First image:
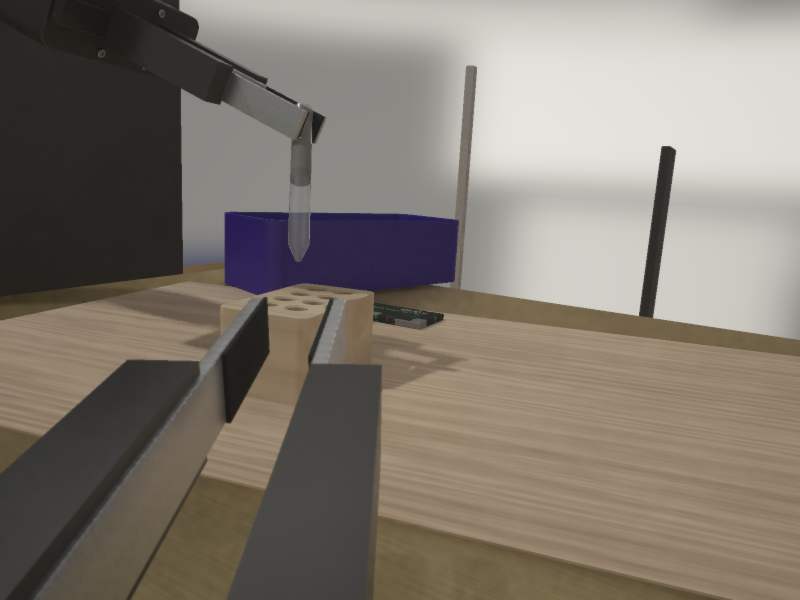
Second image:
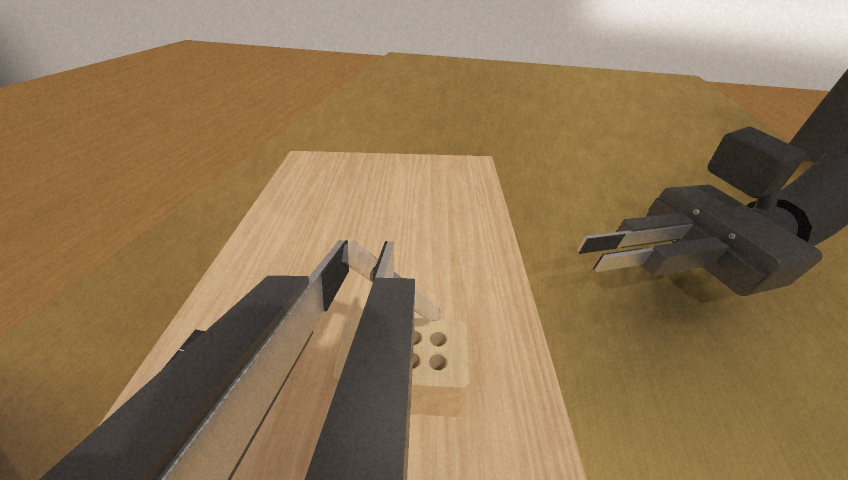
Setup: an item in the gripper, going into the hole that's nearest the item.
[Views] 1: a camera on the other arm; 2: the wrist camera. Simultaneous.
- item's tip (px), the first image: [298, 261]
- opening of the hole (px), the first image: [297, 308]
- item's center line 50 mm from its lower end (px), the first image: [300, 173]
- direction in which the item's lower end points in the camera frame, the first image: [0.04, 0.93, -0.37]
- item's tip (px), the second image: [439, 318]
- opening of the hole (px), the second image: [438, 338]
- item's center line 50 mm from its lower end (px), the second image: [397, 287]
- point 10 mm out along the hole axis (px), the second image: [439, 329]
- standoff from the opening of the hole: 23 mm
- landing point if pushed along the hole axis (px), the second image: [437, 338]
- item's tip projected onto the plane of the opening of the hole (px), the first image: [297, 307]
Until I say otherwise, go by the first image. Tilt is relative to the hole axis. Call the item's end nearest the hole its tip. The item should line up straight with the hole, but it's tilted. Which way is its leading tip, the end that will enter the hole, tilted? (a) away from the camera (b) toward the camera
b
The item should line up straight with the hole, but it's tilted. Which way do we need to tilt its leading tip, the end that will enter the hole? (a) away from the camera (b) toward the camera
a
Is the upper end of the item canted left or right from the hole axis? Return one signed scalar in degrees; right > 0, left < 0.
0
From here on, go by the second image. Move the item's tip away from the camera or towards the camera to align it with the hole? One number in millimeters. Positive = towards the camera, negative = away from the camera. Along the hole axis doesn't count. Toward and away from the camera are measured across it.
-1
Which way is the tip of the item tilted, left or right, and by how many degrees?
Right, 27 degrees
